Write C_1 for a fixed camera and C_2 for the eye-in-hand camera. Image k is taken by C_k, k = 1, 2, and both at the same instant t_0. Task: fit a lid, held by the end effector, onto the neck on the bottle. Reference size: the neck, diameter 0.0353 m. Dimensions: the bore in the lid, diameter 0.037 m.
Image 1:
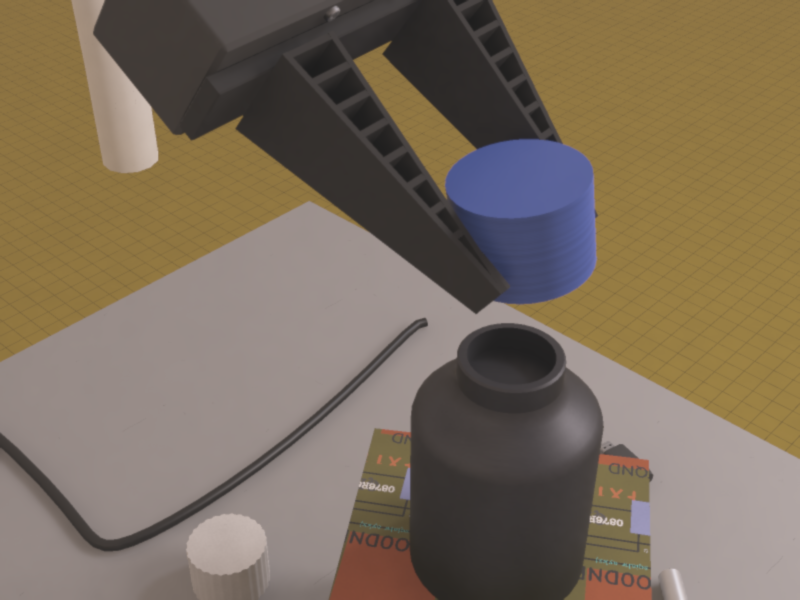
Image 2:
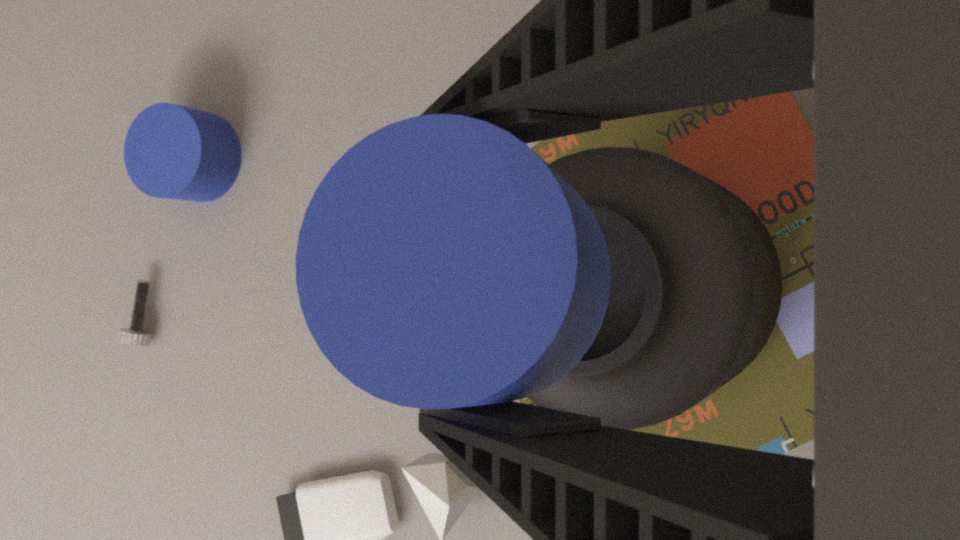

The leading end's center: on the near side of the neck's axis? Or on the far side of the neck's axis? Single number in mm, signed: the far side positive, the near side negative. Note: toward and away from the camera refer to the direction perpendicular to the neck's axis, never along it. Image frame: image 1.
-4.0
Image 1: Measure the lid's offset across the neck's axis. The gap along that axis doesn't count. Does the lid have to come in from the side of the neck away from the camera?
No
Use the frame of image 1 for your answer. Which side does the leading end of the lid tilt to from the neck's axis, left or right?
right
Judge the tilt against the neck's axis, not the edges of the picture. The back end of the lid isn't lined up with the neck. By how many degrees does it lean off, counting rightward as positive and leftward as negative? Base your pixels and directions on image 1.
-8°
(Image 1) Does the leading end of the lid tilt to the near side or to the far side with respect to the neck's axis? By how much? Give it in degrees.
far side, 2°
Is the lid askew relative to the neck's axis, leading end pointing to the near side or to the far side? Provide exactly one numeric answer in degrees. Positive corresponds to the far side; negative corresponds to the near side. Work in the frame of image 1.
2
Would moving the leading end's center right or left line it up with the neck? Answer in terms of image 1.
left
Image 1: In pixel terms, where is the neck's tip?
(511, 355)
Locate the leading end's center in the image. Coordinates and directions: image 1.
(525, 261)
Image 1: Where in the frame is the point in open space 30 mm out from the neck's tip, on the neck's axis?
(517, 279)
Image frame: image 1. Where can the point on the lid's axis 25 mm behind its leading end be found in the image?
(519, 190)
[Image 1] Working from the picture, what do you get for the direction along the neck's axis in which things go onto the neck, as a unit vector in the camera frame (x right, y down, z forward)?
[0.00, 0.80, 0.60]
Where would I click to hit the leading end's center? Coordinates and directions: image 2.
(487, 279)
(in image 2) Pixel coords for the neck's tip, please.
(575, 290)
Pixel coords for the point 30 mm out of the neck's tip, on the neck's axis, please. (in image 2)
(527, 292)
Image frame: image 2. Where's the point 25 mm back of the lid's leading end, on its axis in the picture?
(441, 263)
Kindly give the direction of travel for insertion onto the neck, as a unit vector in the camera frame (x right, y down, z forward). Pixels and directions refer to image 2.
[0.37, 0.00, 0.93]
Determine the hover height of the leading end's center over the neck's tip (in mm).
39.6 mm
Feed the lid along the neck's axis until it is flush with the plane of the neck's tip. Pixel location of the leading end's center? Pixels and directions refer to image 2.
(557, 278)
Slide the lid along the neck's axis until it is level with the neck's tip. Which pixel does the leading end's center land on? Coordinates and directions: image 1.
(517, 363)
